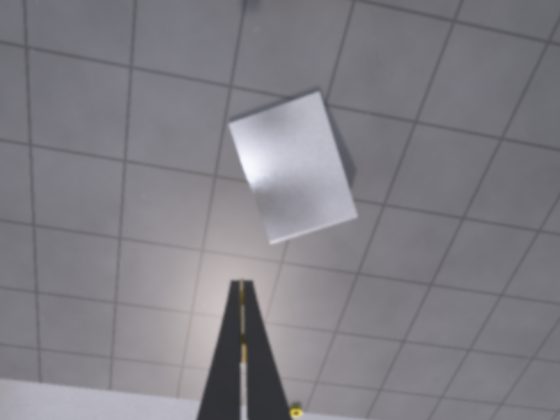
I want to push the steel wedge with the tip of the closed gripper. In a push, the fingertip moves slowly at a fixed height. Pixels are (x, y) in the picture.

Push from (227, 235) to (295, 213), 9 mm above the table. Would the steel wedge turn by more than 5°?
Yes
